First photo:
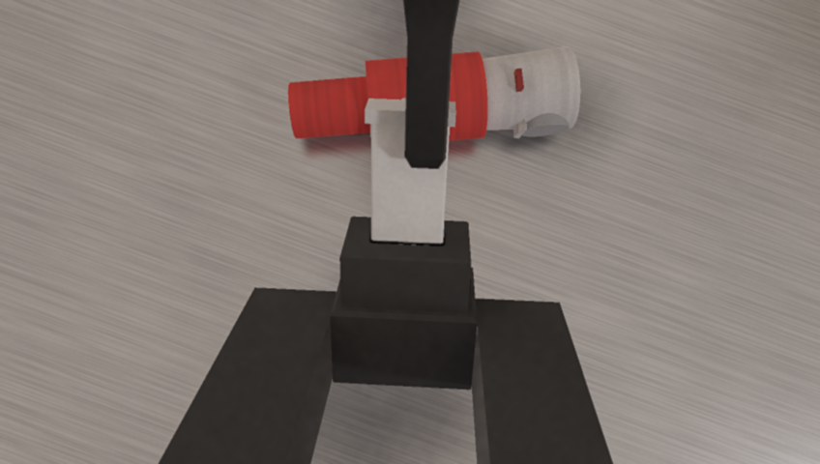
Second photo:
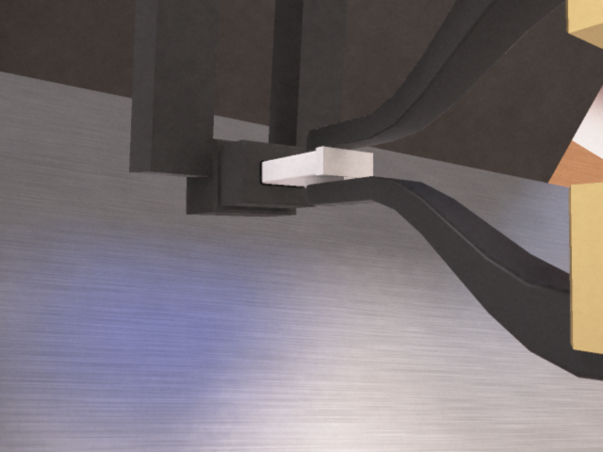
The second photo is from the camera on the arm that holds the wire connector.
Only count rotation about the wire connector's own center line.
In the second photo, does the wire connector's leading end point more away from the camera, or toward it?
Away

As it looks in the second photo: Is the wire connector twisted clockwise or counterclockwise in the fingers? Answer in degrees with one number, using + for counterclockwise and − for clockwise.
0.0
